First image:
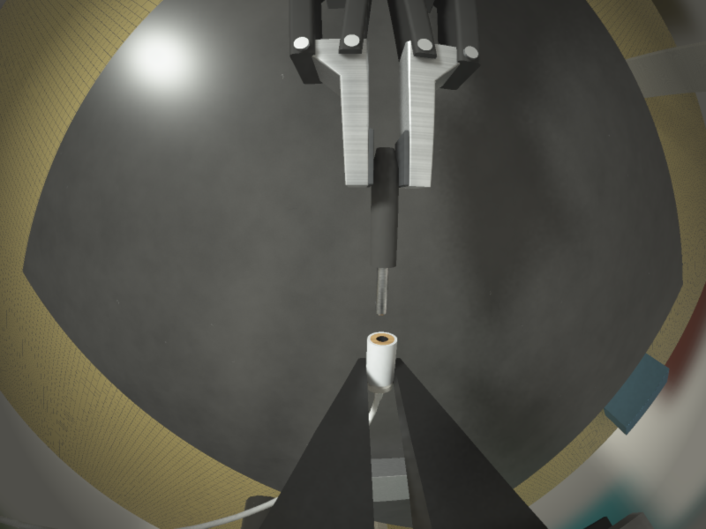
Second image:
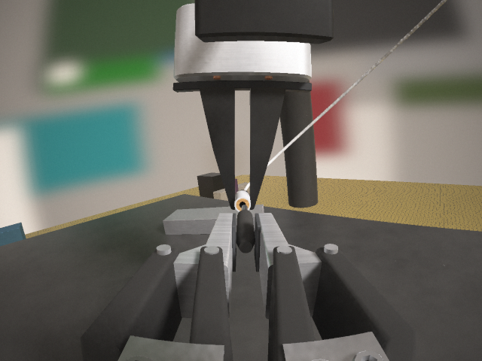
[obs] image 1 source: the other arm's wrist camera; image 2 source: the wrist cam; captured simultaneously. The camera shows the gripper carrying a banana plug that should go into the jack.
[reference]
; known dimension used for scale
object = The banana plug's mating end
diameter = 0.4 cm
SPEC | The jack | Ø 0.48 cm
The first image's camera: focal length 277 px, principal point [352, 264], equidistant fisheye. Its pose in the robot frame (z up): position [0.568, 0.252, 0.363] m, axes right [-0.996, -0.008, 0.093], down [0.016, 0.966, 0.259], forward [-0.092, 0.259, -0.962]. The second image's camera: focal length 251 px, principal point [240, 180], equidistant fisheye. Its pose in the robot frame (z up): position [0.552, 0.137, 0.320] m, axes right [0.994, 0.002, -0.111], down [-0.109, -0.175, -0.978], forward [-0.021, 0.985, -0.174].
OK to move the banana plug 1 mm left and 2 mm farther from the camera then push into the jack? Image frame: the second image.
Yes. It's already straight, so go ahead.
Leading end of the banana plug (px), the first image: [380, 313]
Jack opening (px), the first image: [382, 338]
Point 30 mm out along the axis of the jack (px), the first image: [385, 262]
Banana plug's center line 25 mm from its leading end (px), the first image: [383, 244]
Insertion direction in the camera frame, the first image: [-0.01, 0.97, 0.24]
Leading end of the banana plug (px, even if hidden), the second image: [244, 207]
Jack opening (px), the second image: [242, 204]
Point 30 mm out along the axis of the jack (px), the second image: [242, 219]
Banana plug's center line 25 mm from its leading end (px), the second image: [245, 221]
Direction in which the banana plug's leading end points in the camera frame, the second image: [0.00, -0.21, 0.98]
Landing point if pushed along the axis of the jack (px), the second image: [244, 202]
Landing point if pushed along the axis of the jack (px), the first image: [379, 341]

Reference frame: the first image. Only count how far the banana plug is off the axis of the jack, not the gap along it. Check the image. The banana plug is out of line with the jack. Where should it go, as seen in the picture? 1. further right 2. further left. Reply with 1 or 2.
1
